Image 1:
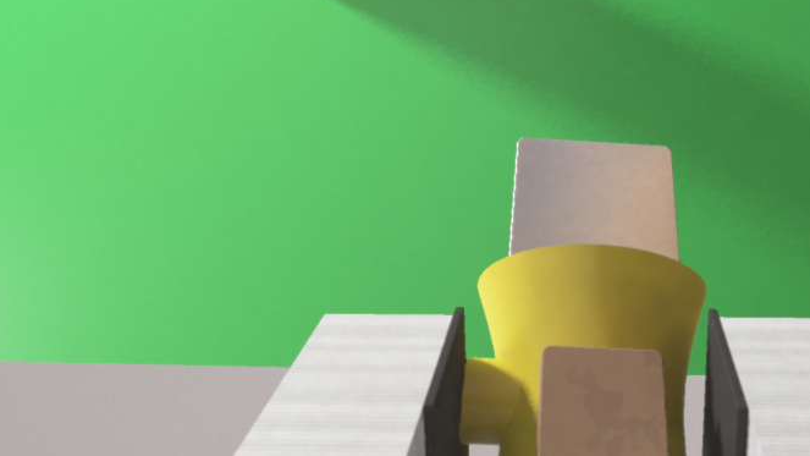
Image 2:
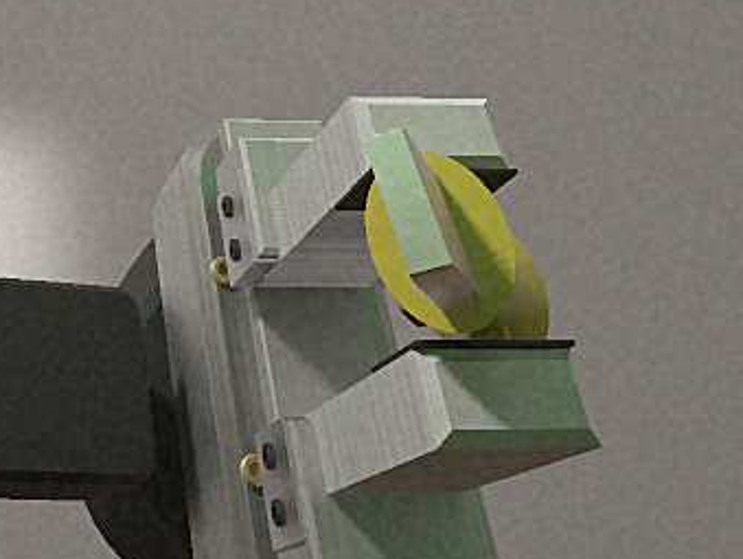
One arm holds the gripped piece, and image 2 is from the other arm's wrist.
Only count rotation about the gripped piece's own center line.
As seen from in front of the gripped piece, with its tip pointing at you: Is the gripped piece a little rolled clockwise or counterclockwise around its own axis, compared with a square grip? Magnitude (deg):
Counterclockwise, 5°
